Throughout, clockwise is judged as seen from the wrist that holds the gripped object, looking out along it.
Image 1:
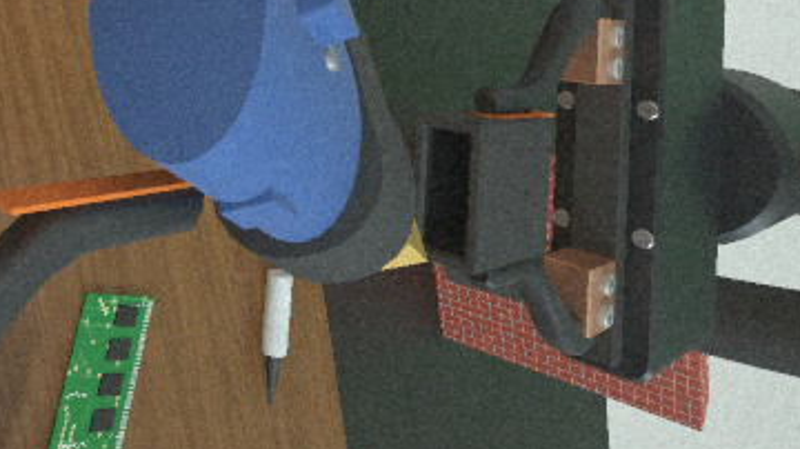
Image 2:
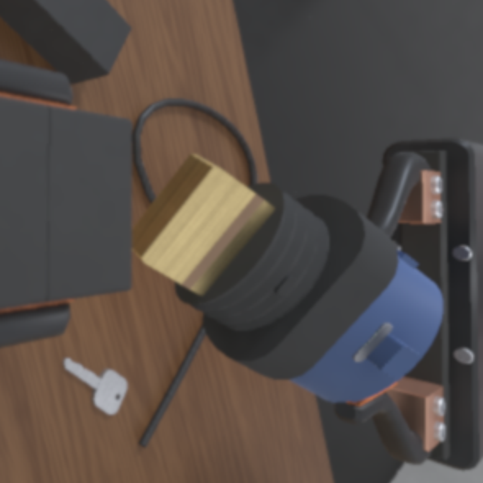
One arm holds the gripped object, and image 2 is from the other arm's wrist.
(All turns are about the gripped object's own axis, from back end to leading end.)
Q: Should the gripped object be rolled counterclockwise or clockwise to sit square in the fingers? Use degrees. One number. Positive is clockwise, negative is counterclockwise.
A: 25.6
